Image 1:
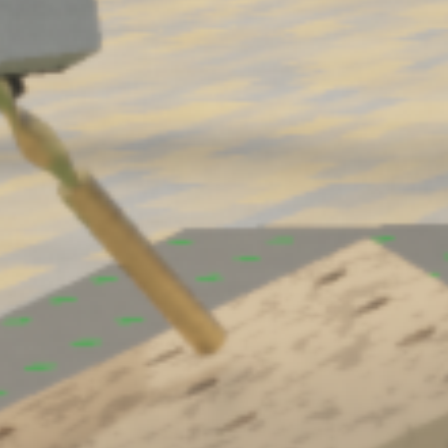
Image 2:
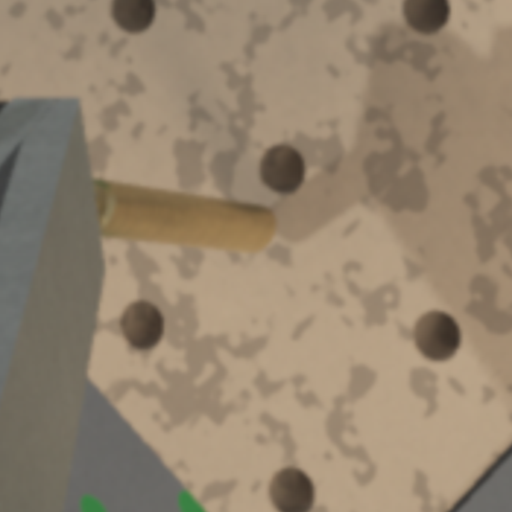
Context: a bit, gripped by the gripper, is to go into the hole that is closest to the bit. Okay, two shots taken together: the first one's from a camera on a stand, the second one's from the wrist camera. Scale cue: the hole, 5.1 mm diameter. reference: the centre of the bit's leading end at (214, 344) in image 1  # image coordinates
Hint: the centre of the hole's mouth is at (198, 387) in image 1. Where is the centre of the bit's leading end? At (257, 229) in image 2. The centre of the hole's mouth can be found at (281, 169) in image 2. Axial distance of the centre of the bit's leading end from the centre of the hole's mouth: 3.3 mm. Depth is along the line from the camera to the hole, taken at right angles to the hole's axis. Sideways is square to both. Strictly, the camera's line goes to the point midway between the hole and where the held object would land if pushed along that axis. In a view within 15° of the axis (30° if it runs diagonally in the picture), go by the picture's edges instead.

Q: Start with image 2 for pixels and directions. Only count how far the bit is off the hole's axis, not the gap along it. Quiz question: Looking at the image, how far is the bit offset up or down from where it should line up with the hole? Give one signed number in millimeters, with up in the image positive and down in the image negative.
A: -3.8 mm
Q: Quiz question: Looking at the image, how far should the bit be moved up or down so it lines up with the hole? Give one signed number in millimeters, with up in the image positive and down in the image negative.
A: +3.8 mm
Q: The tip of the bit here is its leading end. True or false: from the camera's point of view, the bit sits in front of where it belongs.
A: False
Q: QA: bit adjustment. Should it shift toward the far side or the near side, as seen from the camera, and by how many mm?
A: Near side, 3.2 mm
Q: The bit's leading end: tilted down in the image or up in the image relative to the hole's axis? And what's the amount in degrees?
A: down, 19°
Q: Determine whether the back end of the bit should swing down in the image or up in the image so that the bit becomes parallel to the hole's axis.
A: down
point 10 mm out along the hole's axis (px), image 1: (164, 313)
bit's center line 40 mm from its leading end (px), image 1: (11, 112)
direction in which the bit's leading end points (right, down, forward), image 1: [0.50, 0.61, 0.61]
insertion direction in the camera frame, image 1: [0.36, 0.86, 0.35]
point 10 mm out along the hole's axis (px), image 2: (226, 201)
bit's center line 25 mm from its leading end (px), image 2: (113, 209)
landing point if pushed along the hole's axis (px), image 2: (274, 217)
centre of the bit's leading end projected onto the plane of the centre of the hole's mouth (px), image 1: (225, 369)
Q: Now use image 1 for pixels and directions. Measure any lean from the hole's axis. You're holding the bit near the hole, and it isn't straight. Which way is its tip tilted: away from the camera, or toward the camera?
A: away
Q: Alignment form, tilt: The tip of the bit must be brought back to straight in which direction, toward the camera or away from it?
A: The tip must be brought back 17° toward the camera.
